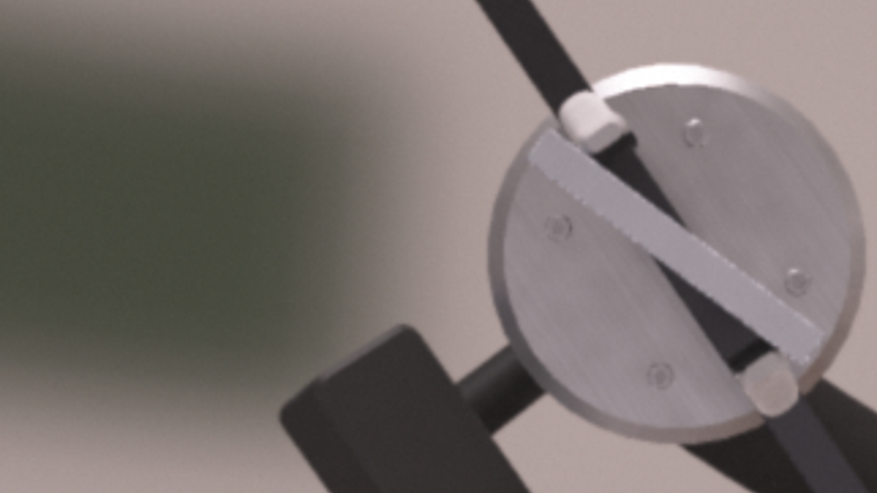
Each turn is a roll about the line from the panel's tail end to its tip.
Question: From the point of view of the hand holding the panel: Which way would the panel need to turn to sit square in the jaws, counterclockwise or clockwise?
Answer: counterclockwise

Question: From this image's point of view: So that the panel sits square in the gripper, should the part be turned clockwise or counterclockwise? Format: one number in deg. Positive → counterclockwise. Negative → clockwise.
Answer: -19

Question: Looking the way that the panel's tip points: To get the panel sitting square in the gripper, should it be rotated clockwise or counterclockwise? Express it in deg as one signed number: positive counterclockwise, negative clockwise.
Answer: 19
